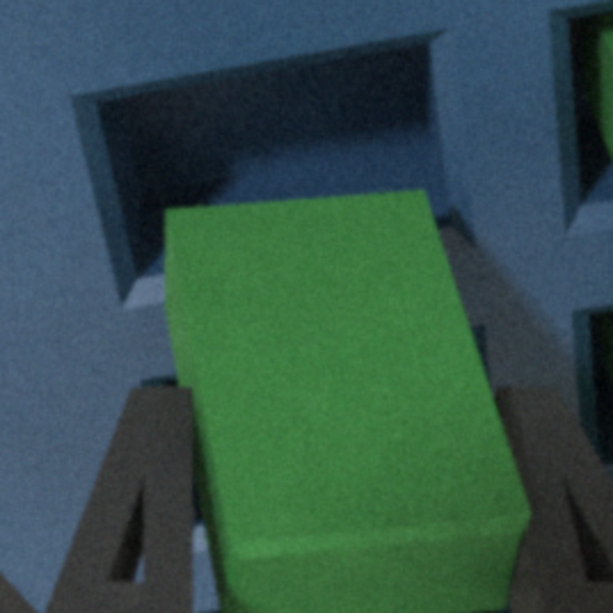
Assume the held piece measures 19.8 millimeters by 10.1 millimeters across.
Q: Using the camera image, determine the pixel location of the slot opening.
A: (278, 175)

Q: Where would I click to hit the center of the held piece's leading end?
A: (290, 242)

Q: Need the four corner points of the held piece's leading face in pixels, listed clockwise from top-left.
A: (174, 209), (411, 191), (399, 272), (172, 291)

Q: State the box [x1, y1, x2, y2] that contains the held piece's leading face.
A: [172, 191, 411, 291]

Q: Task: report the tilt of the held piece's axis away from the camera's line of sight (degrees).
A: 44

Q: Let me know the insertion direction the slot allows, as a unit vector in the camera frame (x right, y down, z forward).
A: [0.00, -0.58, 0.81]

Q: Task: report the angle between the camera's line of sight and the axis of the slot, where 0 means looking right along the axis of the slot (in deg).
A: 28

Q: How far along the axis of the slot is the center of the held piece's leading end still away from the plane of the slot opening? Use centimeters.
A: 0.24 cm

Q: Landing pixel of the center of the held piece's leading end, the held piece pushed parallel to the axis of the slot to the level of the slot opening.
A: (288, 227)

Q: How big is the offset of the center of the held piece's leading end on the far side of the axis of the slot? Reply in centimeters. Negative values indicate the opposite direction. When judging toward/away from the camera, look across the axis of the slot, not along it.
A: 0.47

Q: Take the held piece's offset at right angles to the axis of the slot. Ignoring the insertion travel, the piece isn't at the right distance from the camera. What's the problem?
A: It's too far from the camera.

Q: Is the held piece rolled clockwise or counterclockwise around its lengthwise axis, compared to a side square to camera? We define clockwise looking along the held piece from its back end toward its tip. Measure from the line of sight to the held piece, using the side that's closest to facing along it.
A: Clockwise

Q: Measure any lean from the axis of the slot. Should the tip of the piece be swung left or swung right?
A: It should be swung right.

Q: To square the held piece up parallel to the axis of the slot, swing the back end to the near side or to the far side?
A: Near side

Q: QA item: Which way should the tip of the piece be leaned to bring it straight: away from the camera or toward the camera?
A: The tip should be leaned 14° away from the camera.

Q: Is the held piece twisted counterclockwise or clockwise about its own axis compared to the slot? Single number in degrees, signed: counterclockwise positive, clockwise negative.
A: -11
